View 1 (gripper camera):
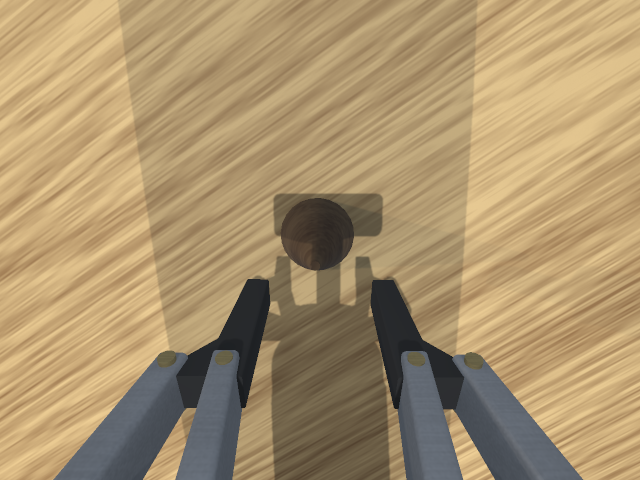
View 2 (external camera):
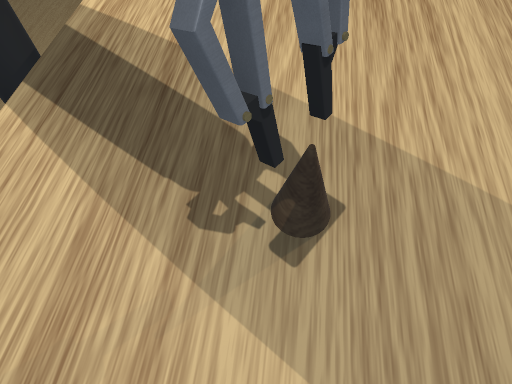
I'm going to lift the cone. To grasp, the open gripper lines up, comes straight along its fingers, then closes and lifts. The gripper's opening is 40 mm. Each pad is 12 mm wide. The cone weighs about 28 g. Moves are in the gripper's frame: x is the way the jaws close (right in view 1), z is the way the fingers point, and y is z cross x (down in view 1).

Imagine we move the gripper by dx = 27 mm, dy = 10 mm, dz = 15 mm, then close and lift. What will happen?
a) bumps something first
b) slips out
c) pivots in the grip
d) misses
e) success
d

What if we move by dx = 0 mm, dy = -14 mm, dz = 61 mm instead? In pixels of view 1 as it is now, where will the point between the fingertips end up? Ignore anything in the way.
(320, 205)

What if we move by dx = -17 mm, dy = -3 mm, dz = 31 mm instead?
(284, 248)

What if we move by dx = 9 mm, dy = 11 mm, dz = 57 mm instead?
(336, 250)

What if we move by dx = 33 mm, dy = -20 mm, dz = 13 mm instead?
(403, 234)

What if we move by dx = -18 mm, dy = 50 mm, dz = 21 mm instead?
(286, 350)

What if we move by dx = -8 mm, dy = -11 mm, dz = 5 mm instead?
(299, 261)

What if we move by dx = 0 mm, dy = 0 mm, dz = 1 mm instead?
(320, 291)

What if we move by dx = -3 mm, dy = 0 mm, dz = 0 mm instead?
(312, 292)
